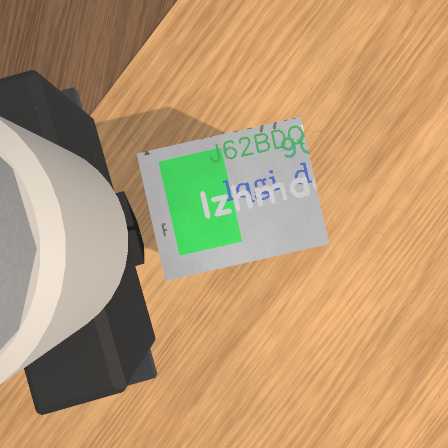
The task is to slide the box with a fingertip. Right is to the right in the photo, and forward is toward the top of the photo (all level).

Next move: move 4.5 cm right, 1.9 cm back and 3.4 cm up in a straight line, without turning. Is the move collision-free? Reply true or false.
false
